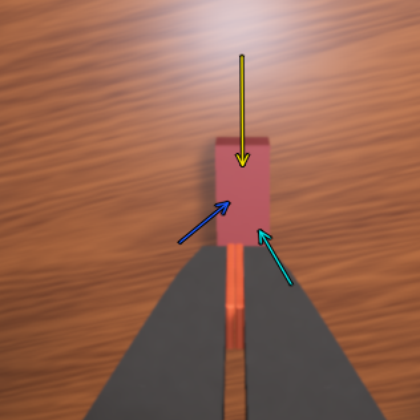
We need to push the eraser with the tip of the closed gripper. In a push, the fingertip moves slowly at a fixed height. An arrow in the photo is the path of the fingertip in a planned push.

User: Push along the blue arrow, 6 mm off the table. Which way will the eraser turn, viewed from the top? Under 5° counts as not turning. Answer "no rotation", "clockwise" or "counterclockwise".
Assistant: no rotation
